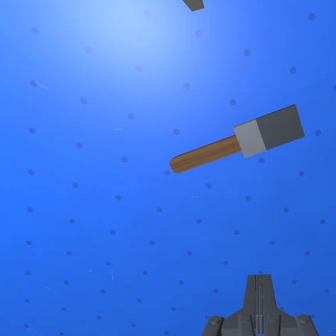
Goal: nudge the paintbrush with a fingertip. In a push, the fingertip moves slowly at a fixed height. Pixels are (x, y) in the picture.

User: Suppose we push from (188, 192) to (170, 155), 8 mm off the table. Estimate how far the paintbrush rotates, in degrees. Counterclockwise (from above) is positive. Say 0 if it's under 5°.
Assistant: -15
